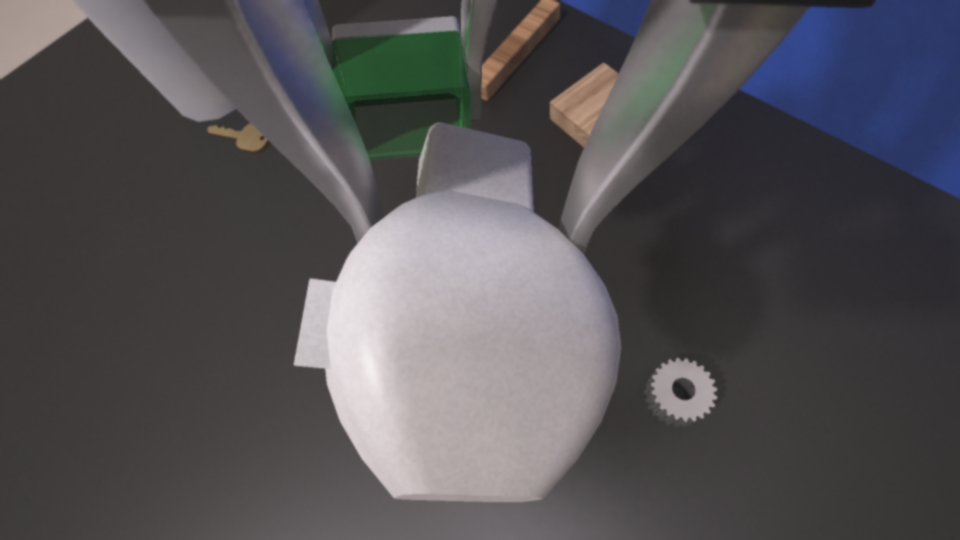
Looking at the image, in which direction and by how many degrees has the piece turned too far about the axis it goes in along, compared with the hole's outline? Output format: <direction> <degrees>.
clockwise 16.6
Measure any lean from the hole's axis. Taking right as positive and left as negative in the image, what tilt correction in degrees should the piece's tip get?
-8.1°
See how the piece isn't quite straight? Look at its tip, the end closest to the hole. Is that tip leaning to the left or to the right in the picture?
Right
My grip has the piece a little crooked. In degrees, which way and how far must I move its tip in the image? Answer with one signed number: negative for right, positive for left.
8.1°
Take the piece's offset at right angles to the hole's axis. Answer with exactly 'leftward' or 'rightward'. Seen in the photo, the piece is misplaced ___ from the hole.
rightward
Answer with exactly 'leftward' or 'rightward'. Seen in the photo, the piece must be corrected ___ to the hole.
leftward
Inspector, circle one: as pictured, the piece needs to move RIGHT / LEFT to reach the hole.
Left
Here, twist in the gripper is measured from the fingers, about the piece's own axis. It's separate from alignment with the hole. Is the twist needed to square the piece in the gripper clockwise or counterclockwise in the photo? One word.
counterclockwise
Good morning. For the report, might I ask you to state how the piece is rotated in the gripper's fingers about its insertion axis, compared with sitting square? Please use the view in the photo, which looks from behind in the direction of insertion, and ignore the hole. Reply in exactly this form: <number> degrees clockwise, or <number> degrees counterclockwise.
16.6 degrees clockwise
